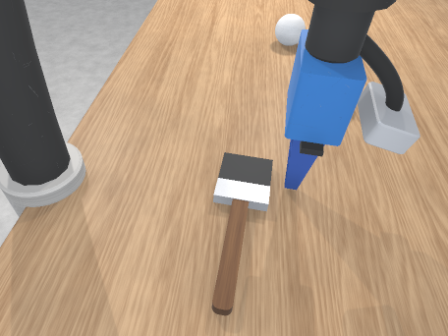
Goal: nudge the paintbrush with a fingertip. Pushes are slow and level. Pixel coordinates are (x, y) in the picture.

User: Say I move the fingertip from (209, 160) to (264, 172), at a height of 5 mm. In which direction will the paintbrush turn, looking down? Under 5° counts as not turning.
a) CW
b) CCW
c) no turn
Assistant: a
